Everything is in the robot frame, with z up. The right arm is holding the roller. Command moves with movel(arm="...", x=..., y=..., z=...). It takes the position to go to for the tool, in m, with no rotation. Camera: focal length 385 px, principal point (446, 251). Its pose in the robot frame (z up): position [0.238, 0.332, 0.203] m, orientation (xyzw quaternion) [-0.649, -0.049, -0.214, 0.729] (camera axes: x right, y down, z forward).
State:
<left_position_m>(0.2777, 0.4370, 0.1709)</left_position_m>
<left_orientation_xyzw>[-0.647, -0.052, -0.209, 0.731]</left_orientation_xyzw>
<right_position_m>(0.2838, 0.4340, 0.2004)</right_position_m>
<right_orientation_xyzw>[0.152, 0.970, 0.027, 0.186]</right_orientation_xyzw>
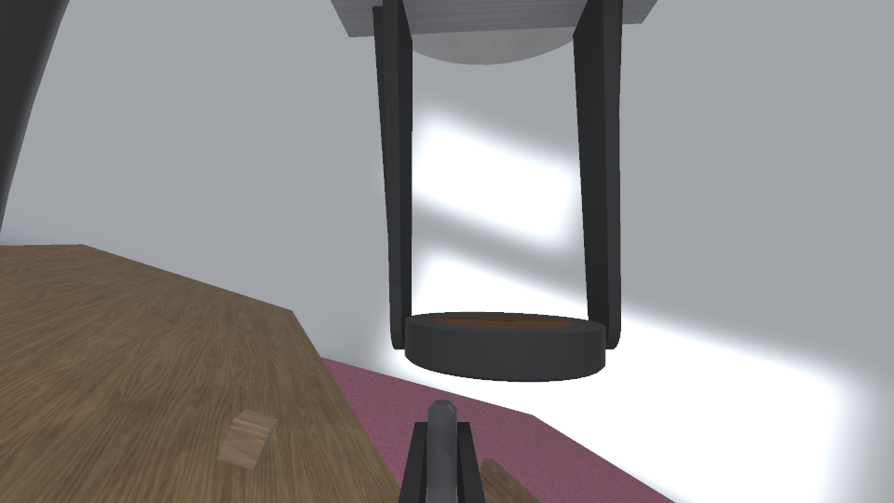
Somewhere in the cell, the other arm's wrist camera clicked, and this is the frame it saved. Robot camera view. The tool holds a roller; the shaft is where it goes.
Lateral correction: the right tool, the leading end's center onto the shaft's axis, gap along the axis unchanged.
movel(arm="right", x=0.2682, y=0.4343, z=0.1945)

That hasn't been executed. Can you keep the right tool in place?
movel(arm="right", x=0.2838, y=0.4340, z=0.2004)
